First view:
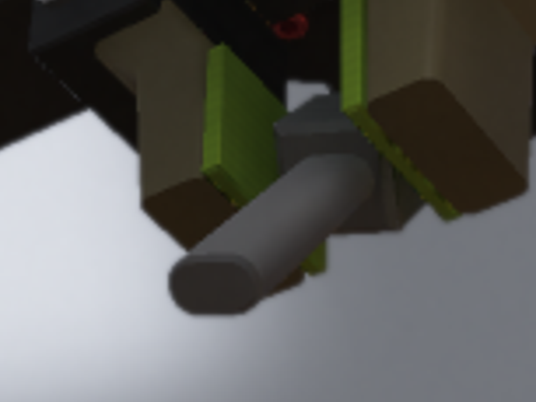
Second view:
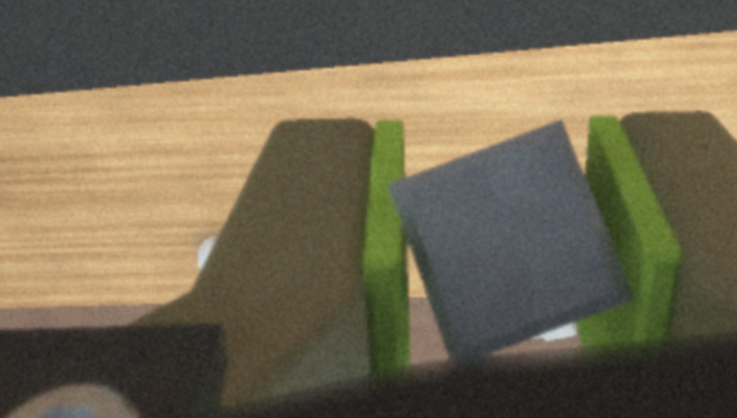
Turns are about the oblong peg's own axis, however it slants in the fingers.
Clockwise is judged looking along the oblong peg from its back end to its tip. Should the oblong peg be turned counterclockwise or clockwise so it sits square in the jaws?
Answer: Clockwise

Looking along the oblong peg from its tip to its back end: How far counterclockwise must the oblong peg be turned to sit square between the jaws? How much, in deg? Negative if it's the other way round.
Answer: +19

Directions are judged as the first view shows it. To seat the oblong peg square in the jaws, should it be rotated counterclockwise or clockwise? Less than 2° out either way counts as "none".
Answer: Counterclockwise

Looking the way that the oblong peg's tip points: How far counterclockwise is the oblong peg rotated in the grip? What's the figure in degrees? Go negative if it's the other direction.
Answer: +19
